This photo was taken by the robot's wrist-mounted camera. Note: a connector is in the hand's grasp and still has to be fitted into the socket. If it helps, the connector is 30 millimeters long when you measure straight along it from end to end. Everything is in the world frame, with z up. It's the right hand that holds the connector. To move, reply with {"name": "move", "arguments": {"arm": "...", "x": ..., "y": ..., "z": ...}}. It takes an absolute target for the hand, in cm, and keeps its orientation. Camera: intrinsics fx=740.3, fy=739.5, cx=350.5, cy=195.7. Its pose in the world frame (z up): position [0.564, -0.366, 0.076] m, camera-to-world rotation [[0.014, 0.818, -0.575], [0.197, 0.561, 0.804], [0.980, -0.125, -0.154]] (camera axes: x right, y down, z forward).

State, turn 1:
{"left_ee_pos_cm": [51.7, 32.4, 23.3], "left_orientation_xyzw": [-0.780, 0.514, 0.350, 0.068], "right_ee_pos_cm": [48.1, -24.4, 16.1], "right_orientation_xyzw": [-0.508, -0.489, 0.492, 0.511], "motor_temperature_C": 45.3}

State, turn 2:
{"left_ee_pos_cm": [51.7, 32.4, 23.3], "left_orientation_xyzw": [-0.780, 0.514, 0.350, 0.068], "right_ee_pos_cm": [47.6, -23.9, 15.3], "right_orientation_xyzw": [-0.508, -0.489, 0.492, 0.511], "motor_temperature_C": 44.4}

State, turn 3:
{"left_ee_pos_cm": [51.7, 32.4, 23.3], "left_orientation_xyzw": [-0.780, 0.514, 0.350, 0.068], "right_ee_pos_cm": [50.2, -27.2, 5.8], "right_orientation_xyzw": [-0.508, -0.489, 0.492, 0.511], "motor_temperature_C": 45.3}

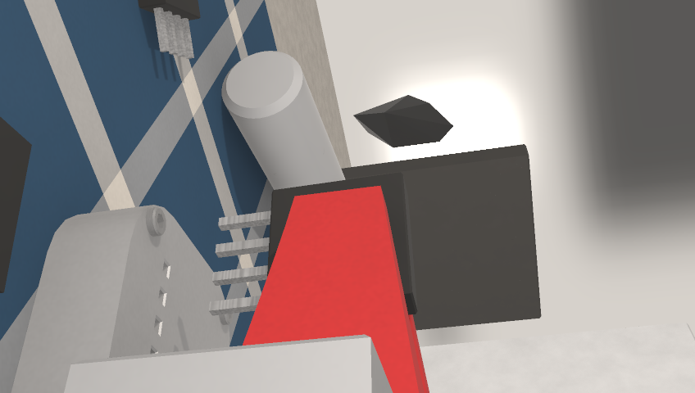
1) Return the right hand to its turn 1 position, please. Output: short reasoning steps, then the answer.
Now at [50.2, -27.2, 5.8]
Move by [-2.1, 2.8, 10.3]
x: 50.2 - 2.1 = 48.1
y: -27.2 + 2.8 = -24.4
z: 5.8 + 10.3 = 16.1
=> {"name": "move", "arguments": {"arm": "right", "x": 48.1, "y": -24.4, "z": 16.1}}
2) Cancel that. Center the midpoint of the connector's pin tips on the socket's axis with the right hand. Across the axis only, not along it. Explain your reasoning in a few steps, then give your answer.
Now at [50.2, -27.2, 5.8]
Move by [0.4, 0.5, 0.0]
x: 50.2 + 0.4 = 50.6
y: -27.2 + 0.5 = -26.7
z: 5.8 + 0.0 = 5.8
=> {"name": "move", "arguments": {"arm": "right", "x": 50.6, "y": -26.7, "z": 5.8}}
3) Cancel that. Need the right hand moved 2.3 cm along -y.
{"name": "move", "arguments": {"arm": "right", "x": 50.2, "y": -29.5, "z": 5.8}}
